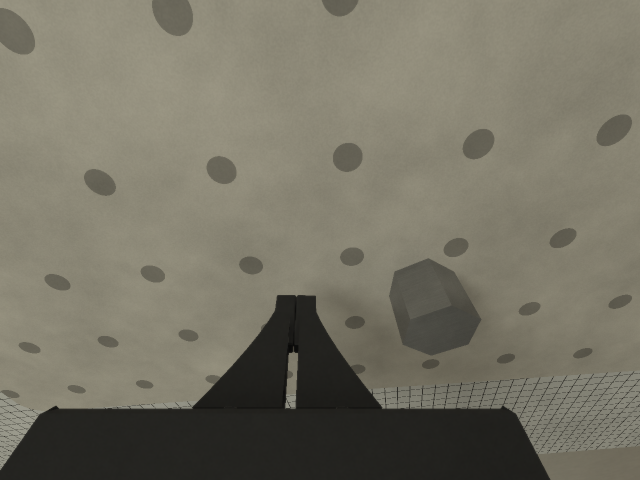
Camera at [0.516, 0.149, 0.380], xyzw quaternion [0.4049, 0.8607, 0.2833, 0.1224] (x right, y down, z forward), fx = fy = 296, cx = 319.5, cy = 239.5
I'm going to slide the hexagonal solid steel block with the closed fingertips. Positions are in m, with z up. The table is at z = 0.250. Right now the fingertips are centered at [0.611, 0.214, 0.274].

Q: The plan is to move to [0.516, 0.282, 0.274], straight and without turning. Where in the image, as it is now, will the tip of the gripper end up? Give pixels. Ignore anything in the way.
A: [535, 252]

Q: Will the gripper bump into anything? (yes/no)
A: no
